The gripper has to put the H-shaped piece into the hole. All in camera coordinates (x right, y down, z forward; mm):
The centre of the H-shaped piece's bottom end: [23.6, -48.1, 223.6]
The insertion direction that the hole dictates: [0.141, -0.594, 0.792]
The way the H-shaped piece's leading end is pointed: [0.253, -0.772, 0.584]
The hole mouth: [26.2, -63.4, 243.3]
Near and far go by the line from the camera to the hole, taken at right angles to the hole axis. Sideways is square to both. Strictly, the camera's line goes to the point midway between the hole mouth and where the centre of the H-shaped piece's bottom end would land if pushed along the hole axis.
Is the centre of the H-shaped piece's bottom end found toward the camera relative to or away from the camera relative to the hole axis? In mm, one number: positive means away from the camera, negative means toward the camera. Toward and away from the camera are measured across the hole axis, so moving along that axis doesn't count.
0.4

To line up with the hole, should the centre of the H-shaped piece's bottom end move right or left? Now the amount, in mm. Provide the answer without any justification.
left, 1.0 mm

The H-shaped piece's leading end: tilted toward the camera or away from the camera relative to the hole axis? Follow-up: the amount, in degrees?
toward, 16°

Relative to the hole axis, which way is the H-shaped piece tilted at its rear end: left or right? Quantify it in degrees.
left, 6°
